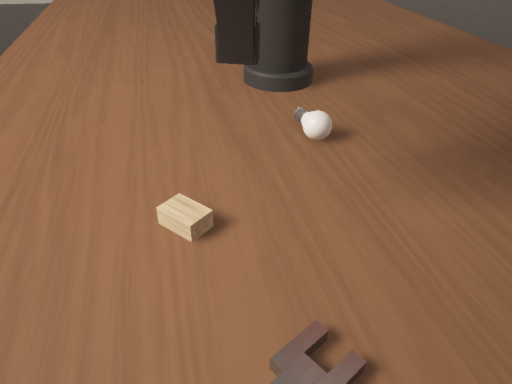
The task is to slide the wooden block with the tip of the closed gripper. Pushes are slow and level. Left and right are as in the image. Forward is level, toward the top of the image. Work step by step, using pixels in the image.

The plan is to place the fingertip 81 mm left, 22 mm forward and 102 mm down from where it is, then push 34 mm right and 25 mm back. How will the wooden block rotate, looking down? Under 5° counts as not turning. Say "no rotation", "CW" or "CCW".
Center of mass: (185, 216)
Path: (132, 186) to (171, 208)
The line of the push goes through the center of mass.
That leaves almost no lever to turn it.
Answer: no rotation
